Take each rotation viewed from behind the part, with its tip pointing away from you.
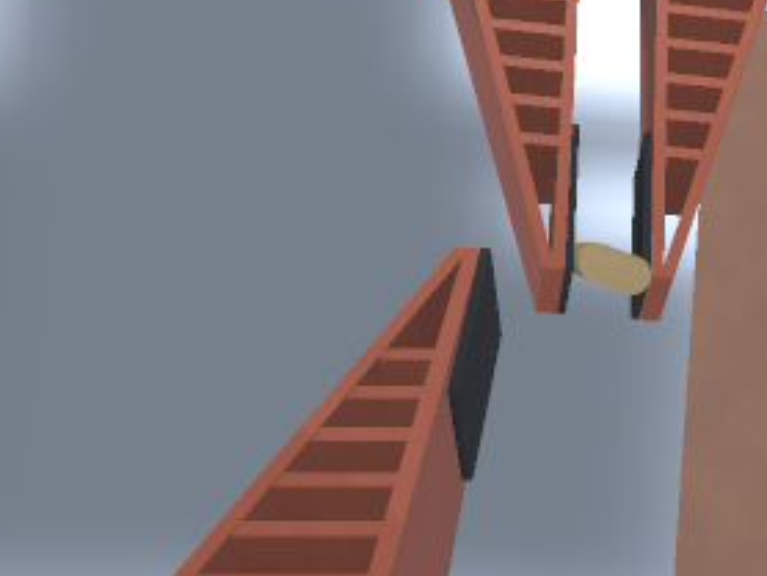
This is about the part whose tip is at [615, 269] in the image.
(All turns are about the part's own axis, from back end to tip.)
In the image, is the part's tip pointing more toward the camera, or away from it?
toward
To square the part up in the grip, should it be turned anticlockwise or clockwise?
clockwise
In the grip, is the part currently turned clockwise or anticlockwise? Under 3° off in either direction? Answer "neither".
anticlockwise
